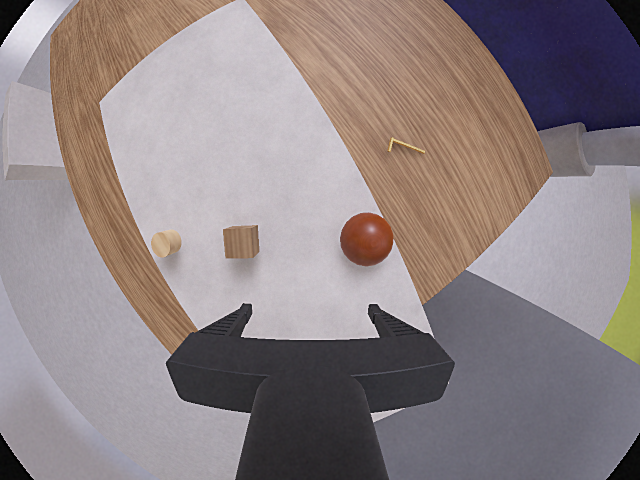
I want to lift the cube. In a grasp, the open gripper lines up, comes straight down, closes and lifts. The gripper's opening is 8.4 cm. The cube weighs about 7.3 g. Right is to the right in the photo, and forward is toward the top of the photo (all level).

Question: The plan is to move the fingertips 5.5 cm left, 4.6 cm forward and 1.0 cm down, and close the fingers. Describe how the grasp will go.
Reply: The fingers miss it, and close on air.
